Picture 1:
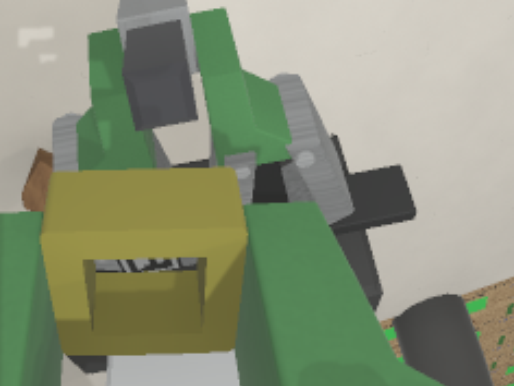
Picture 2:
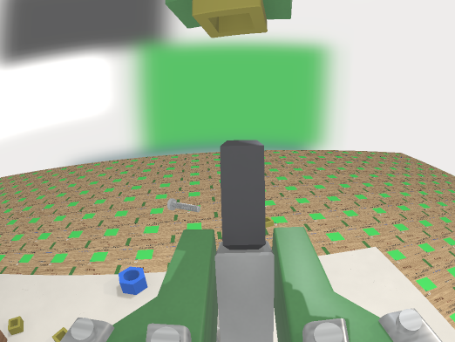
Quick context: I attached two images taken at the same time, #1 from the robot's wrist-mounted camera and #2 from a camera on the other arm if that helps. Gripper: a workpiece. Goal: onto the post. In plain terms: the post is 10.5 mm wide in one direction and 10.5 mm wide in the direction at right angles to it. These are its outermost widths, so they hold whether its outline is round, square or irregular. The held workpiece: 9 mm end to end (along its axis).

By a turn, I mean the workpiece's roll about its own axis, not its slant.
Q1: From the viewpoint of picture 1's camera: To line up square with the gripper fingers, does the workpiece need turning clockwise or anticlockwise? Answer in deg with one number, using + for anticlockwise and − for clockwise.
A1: 0
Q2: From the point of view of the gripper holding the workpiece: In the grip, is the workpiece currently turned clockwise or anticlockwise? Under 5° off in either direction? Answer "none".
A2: none
